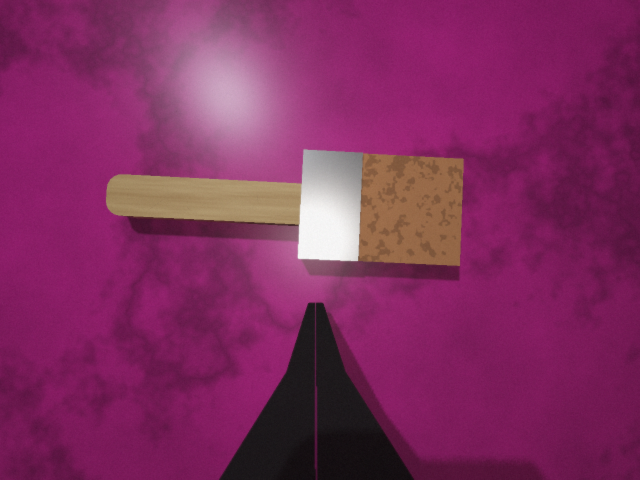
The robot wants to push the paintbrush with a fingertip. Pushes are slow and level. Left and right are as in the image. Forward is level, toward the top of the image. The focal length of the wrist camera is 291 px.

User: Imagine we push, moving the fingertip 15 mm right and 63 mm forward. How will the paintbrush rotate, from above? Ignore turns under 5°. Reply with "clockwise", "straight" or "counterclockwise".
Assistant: counterclockwise
